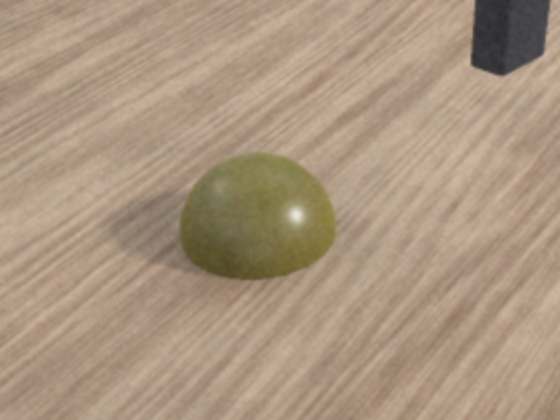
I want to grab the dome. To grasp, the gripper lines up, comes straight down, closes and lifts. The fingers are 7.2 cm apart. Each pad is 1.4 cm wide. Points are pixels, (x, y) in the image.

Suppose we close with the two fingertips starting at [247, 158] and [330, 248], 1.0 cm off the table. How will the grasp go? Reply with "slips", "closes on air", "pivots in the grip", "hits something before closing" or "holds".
holds
